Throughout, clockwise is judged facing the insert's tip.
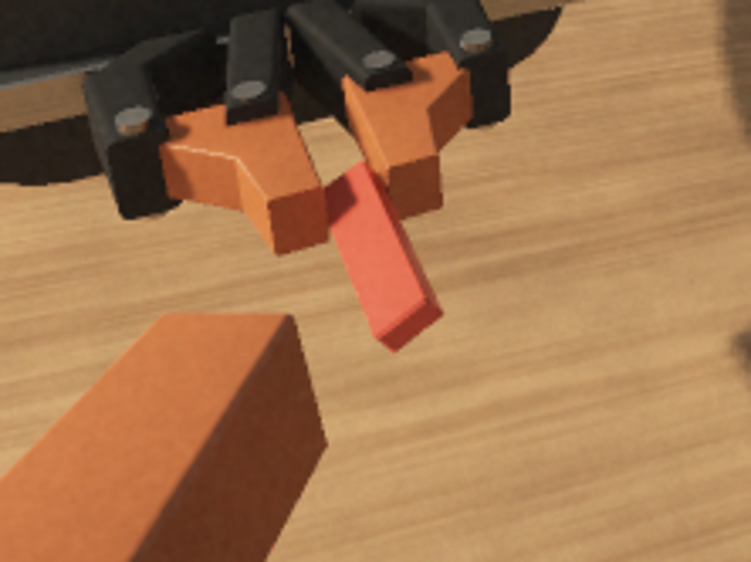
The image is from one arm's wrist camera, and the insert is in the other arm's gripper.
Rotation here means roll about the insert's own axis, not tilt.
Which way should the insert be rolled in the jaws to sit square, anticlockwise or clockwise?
clockwise

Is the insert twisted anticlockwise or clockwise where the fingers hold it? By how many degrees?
anticlockwise, 29.3 degrees
